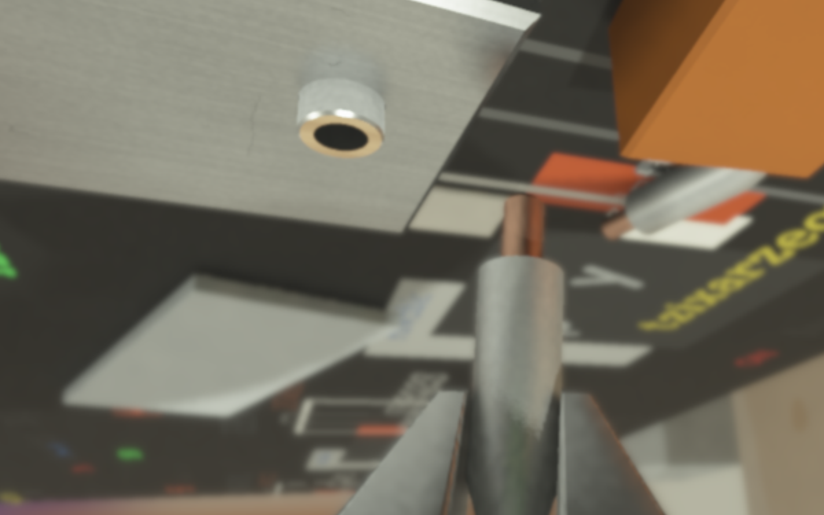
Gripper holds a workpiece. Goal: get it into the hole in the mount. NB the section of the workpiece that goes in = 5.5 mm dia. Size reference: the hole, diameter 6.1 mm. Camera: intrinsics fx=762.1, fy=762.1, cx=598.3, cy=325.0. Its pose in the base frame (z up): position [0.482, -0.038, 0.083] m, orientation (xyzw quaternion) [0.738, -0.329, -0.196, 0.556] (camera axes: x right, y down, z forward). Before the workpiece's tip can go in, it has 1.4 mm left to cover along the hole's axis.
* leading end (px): x=524, y=200
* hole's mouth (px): x=341, y=137
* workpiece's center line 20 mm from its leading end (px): x=519, y=338
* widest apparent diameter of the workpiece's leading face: 28 px
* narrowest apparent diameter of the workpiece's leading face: 14 px
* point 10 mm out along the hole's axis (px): x=338, y=215
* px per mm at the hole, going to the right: 9.0
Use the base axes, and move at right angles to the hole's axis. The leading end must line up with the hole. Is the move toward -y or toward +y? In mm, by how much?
+y, 25.2 mm
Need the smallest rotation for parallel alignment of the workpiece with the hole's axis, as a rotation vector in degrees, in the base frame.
[5, 1, 0]
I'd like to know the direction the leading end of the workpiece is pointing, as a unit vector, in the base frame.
[0.02, -0.08, -1.00]
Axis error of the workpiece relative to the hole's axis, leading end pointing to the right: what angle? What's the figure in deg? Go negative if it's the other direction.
4.7
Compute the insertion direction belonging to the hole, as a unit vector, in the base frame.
[0.00, 0.00, -1.00]
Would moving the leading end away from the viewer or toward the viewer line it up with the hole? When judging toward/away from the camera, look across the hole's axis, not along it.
toward
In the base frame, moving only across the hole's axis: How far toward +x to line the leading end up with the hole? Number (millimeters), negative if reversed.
-2.7
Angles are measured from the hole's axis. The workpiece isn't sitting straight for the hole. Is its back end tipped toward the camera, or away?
Toward
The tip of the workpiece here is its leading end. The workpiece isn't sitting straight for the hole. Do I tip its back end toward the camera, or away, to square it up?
Away
